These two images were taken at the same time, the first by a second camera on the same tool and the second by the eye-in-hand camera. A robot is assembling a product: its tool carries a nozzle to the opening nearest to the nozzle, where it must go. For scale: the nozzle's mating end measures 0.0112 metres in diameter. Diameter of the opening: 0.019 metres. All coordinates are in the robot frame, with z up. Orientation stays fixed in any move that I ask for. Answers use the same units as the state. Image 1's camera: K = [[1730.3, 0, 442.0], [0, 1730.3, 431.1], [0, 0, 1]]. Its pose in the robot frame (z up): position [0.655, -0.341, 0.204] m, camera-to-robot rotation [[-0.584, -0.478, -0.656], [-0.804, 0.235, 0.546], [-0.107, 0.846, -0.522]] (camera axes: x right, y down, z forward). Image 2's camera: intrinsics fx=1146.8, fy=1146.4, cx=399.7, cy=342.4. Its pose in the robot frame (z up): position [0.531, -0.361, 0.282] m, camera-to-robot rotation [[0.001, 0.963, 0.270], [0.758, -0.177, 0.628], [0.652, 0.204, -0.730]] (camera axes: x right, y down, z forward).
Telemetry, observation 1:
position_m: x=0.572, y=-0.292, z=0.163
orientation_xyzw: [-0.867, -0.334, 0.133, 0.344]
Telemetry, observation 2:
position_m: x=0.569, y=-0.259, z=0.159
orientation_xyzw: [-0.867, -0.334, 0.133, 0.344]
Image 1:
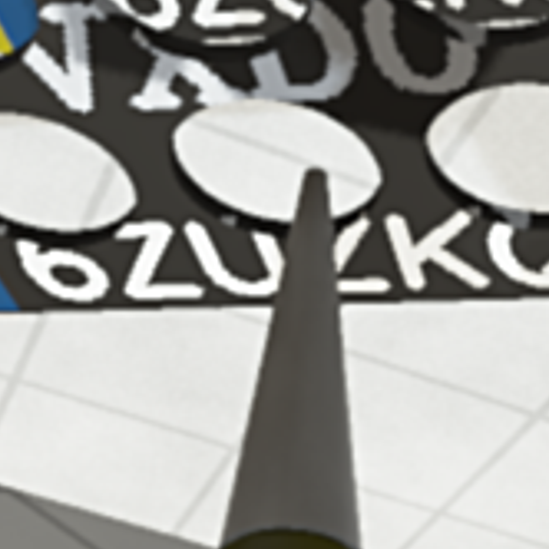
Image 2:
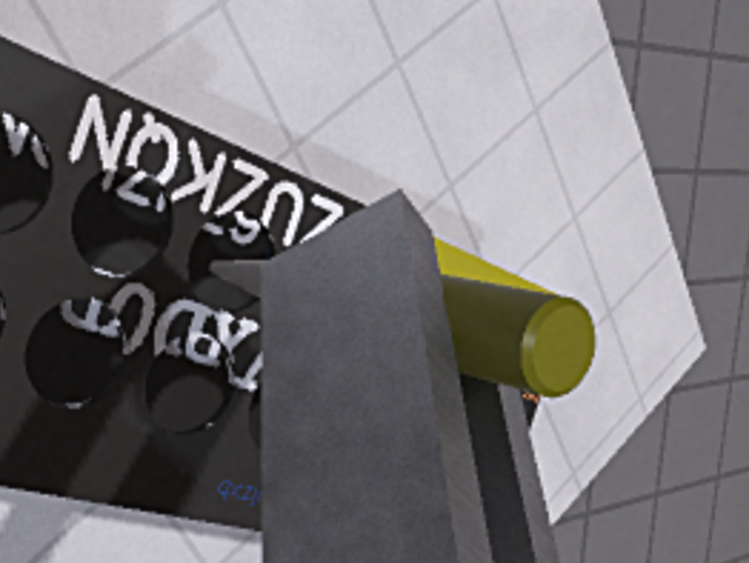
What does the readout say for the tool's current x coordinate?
0.569 m
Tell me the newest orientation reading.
[-0.867, -0.334, 0.133, 0.344]
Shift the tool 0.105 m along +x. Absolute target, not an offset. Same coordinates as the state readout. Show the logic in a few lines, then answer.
Now at x=0.569, y=-0.259, z=0.159
Move by x=0.105, y=0.000, z=0.000
x: 0.569 + 0.105 = 0.674
y: -0.259 + 0.000 = -0.259
z: 0.159 + 0.000 = 0.159
So: x=0.674, y=-0.259, z=0.159
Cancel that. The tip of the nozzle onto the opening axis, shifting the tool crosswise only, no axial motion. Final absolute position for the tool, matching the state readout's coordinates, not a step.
x=0.569, y=-0.254, z=0.159
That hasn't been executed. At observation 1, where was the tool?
x=0.572, y=-0.292, z=0.163
